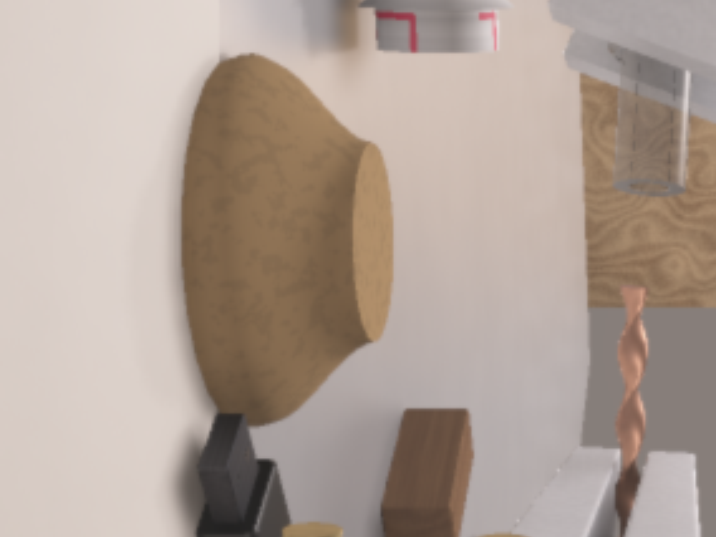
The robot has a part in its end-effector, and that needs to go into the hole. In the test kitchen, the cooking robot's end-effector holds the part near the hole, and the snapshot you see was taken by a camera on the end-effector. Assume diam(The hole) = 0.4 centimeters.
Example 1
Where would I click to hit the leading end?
(634, 287)
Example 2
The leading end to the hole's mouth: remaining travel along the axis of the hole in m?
0.0102 m
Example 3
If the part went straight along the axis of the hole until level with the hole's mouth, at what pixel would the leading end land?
(640, 194)
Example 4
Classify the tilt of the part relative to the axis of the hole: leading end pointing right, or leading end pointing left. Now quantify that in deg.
2° left
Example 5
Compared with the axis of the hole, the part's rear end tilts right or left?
right
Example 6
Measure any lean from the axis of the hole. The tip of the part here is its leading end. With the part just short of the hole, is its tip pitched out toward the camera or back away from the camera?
Out toward the camera
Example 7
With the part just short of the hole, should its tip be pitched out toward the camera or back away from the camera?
Back away from the camera
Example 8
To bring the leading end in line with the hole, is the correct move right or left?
right
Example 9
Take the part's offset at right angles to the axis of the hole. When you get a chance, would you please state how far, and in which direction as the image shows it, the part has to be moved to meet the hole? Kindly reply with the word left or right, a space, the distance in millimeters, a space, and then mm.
right 0.9 mm
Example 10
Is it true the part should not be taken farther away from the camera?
Yes
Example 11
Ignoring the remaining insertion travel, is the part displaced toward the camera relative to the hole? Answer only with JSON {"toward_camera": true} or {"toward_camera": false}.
{"toward_camera": false}
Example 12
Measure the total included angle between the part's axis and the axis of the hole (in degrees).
22
